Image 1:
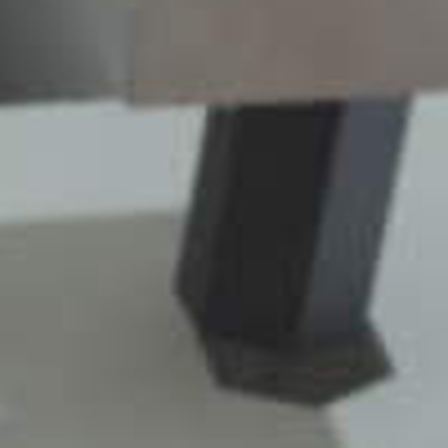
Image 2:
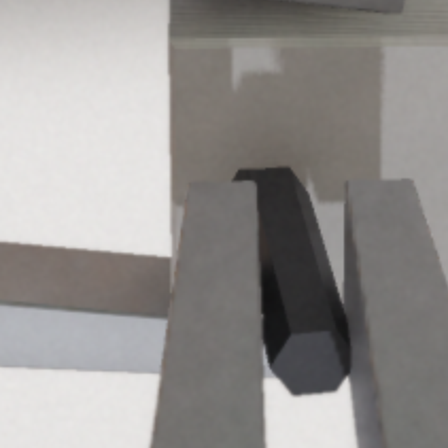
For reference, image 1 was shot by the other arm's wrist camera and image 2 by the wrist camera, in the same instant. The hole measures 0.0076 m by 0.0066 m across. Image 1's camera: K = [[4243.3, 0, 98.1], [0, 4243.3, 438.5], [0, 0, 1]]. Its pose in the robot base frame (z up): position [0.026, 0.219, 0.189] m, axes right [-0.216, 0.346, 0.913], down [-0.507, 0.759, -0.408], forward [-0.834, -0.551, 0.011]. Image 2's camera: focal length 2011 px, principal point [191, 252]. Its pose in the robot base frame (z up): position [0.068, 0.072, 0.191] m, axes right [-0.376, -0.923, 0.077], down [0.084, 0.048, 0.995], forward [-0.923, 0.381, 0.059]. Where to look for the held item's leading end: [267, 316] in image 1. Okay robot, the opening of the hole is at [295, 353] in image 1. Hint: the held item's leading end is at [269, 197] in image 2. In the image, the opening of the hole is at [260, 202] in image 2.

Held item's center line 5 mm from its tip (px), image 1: [292, 189]
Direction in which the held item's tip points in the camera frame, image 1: [-0.16, 0.89, 0.42]
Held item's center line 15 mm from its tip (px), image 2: [295, 292]
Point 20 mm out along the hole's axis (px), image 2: [268, 299]
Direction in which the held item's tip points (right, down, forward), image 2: [-0.11, -0.55, 0.83]
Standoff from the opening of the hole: 1.2 mm
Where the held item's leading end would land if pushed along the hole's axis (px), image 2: [269, 192]
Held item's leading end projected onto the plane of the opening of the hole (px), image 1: [265, 344]
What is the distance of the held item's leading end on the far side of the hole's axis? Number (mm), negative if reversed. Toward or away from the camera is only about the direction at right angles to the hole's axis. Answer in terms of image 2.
-0.9
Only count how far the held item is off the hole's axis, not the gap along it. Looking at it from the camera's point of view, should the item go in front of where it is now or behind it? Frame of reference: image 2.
behind
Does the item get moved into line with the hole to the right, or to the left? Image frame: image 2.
left
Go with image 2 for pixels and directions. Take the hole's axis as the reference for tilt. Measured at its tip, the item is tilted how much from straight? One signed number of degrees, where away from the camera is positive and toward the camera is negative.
-10°
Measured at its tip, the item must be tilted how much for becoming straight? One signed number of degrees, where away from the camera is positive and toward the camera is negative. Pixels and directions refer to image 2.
+10°
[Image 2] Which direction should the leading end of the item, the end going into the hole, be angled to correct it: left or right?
right
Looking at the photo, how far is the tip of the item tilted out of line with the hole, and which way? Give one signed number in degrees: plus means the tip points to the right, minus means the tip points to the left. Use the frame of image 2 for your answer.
-5°
